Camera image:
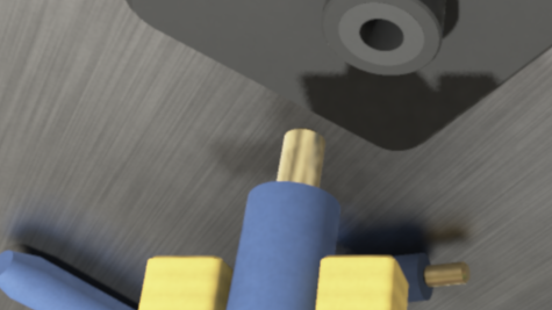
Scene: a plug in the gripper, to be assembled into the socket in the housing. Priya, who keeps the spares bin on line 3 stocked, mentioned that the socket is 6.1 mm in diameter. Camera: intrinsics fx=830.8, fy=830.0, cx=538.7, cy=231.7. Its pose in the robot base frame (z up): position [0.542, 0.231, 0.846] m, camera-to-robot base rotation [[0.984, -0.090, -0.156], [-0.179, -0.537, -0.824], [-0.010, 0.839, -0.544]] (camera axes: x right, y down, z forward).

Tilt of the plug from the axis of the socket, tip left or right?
Left

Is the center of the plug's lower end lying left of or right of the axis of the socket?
Left

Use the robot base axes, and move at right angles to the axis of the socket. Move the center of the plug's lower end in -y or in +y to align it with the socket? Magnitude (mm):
+y, 5.4 mm

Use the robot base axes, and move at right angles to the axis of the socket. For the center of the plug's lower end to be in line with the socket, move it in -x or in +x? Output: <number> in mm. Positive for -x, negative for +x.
-11.5

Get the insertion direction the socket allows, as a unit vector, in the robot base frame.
[0.00, 0.00, -1.00]

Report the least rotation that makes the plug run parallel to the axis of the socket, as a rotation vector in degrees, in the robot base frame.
[-5, 0, 0]

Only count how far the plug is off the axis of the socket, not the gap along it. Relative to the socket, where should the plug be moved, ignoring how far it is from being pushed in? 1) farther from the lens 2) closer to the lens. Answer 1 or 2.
2

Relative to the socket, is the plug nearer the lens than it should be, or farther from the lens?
Farther

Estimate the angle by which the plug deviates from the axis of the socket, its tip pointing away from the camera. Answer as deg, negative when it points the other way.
-5

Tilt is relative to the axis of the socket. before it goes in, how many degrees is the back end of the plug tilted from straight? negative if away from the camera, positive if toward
-5°
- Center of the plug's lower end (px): (306, 135)
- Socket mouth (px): (381, 35)
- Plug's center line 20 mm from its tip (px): (285, 265)
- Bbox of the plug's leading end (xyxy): [291, 127, 320, 143]
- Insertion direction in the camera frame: [0.01, -0.84, 0.54]
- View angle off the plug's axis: 57 deg
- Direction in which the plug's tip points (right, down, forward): [0.00, -0.88, 0.47]

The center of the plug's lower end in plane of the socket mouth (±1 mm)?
No
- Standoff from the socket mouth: 12.0 mm
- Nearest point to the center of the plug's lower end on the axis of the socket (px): (371, 99)
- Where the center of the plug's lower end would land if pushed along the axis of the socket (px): (319, 72)
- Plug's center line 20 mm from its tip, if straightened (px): (280, 259)
